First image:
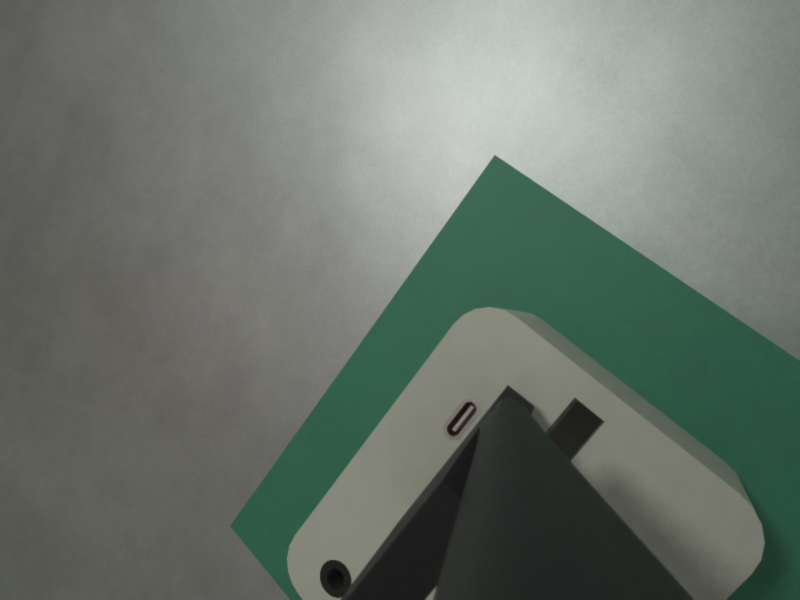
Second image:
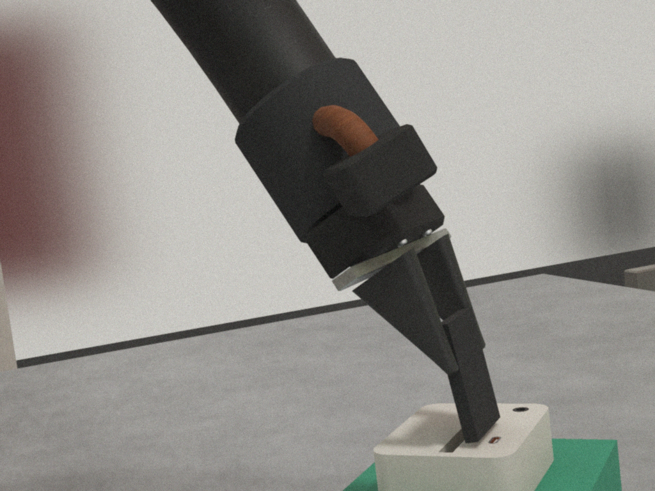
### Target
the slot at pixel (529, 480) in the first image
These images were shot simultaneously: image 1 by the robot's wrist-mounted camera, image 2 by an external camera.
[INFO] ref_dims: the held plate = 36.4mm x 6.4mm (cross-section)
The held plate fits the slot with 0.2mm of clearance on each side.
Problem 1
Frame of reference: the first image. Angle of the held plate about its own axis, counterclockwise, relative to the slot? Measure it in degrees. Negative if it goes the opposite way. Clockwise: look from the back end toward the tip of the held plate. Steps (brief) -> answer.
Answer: Across its tip, its midline runs from (452, 453) to (478, 475)
Matched to the slot, that would run from (452, 453) to (478, 475)
So it's rolled about 0°
So: 0

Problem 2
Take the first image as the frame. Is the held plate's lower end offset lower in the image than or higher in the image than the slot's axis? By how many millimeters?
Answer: higher, 2.6 mm

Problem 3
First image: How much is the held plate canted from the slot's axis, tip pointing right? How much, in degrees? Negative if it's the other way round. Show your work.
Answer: Tip at (465, 464)
50 mm back along its center line: (382, 596)
If it were straight, that would be at (336, 548)
The difference has a component of 44.8 px right
At about 7.47 px/mm, that's 44.8 / 7.47 = 6.0 mm
Its back end leans asin(6.0 / 50) = 7° that way, so its tip points left
So: -7

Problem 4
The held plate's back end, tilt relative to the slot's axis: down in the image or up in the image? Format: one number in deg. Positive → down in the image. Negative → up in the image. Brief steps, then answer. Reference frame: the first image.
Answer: Tip at (465, 464)
50 mm back along its center line: (382, 596)
If it were straight, that would be at (336, 548)
The difference has a component of 40.8 px down in the image
At about 8.52 px/mm, that's 40.8 / 8.52 = 4.8 mm
Its back end leans asin(4.8 / 50) = 6° that way, so its tip points up in the image
So: 6
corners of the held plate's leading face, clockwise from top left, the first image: (508, 384), (534, 405), (424, 539), (401, 518)
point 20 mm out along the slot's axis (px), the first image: (503, 508)
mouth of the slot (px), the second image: (457, 439)
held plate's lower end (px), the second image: (483, 430)
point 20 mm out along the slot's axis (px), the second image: (453, 397)
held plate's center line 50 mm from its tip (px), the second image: (456, 326)
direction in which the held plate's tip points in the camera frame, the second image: [0.26, 0.97, 0.03]
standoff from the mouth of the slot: 2.8 mm
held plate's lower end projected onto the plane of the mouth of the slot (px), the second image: (484, 435)
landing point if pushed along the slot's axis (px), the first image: (469, 461)

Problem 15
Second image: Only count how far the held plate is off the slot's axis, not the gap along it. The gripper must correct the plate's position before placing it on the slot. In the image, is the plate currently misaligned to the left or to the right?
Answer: To the right

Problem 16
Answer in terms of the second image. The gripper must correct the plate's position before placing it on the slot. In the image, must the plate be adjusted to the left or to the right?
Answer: To the left
